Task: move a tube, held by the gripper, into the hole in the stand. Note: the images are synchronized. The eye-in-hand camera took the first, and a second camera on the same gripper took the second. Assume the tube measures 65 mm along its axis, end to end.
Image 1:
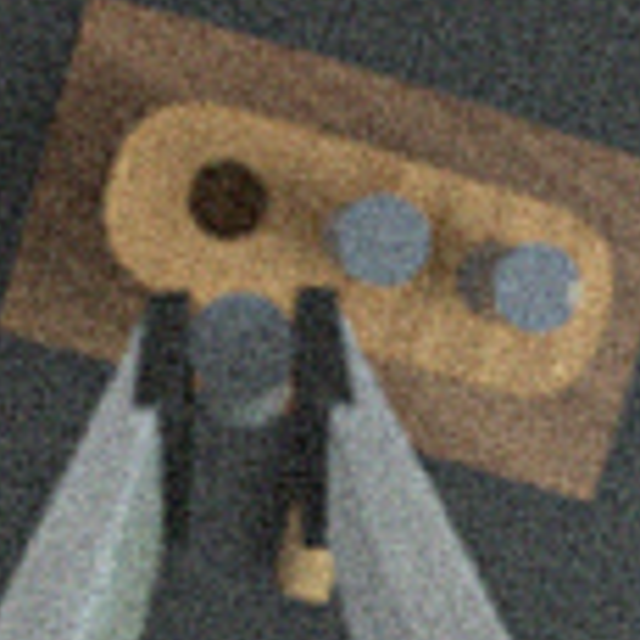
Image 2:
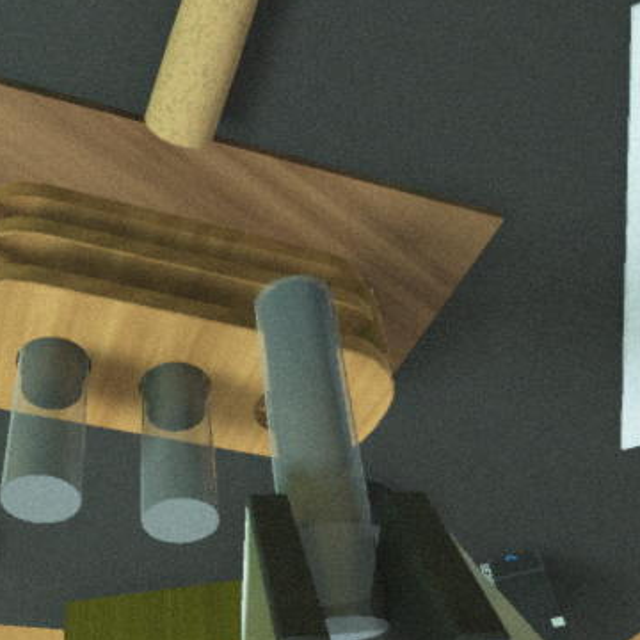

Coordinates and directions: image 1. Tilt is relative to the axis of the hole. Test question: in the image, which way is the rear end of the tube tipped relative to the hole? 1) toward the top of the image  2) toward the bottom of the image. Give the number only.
1
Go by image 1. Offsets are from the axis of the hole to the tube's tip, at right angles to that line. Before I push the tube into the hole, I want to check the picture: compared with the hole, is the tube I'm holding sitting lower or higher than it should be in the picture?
lower
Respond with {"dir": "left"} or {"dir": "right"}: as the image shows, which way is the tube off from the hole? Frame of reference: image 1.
{"dir": "right"}
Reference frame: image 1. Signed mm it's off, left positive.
-3.8 mm
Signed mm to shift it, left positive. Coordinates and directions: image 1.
3.8 mm
